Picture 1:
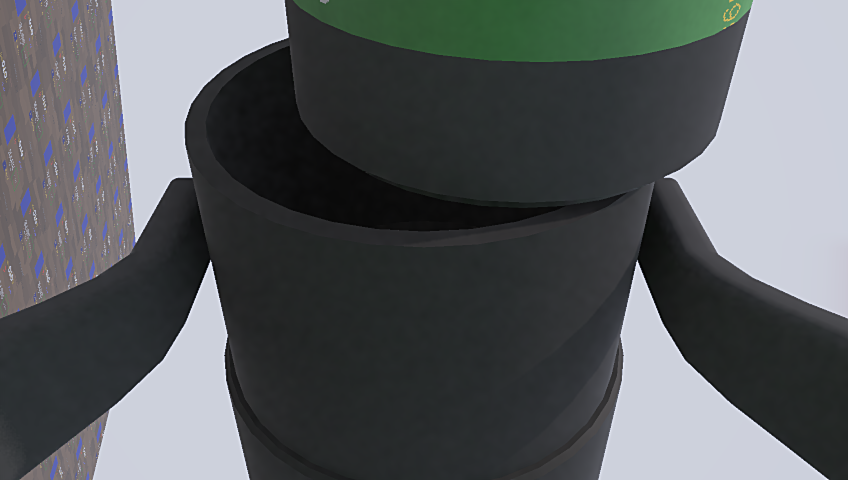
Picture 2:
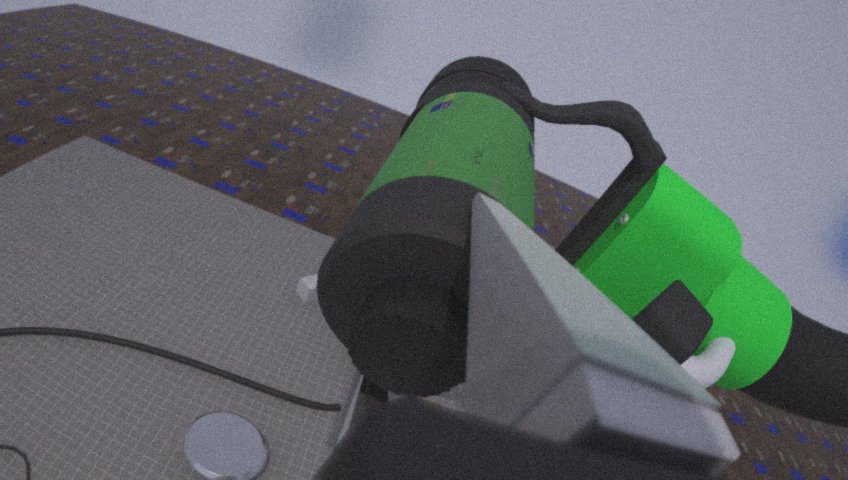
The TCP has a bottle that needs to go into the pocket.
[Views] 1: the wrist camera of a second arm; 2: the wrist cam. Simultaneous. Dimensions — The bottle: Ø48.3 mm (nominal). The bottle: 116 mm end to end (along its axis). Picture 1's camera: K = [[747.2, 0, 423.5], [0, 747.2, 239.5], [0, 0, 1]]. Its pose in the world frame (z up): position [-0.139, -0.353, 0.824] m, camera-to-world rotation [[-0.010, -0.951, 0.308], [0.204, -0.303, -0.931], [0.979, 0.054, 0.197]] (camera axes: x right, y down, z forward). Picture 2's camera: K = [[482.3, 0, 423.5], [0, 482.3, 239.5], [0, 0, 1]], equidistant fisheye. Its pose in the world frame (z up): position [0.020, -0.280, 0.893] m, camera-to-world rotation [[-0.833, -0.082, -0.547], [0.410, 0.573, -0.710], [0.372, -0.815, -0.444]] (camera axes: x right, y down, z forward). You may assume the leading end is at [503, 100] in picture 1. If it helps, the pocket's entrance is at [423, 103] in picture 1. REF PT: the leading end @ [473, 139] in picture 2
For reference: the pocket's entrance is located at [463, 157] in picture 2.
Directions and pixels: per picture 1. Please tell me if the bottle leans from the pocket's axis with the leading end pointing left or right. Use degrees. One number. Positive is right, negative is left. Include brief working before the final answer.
Leading end at [503, 100]
10 mm back along its center line: [509, 18]
If it were straight, that would be at [509, 18]
The difference has a component of 0.0 px left
At about 9.1 px/mm, that's 0.0 / 9.1 = 0.0 mm
Its rear end leans asin(0.0 / 10) = 0° that way
So: 0
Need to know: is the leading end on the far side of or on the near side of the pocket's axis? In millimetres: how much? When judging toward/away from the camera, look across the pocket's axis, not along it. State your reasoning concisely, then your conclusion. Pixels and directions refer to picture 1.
Picture 1: leading end at [503, 100], pocket at [423, 103]
Picture 2: leading end at [473, 139], pocket at [463, 157]
Let g be the gap along the axis, d the offset away from picture 1's camera, and s the offset to the right in picture 1
s ≈ 9.4 mm
In picture 1 it looks 0.4 mm out along the axis: 0.89 g + 0.46 d - 0.03 s = 0.4
In picture 2 it looks 1.7 mm across the axis (right is positive): -0.96 d + 0.29 s = 1.7
Solving: g = 0.2 mm, d = 1.1 mm
So: 1.1 mm to the far side
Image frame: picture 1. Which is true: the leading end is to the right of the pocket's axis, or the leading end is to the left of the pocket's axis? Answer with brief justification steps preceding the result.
Leading end at [503, 100], pocket at [423, 103]
Gap along the axis ≈ 0.2 mm
Pushed straight in, it lands at [503, 101]
Its miss has a component of 79.2 px right
Scale that way ≈ 8.46 px/mm
Offset = 79.2 / 8.46 = 9.4 mm
So: Right
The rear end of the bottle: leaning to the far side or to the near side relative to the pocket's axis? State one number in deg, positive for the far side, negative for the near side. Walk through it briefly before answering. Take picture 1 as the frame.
Leading end at [503, 100]
10 mm back along its center line: [509, 18]
If it were straight, that would be at [509, 18]
The difference has a component of 0.0 px to the near side
At about 3.39 px/mm, that's 0.0 / 3.39 = 0.0 mm
Its rear end leans asin(0.0 / 10) = 0° that way
So: 0
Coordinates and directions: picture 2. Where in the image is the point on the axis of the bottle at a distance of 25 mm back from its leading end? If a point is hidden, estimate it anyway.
[465, 165]
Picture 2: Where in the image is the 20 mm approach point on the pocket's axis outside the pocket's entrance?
[456, 179]
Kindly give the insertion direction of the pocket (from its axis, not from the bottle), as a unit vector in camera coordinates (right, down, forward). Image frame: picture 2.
[0.20, -0.55, 0.81]
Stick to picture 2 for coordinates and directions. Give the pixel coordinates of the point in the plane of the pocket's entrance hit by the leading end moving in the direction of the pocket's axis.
[473, 139]
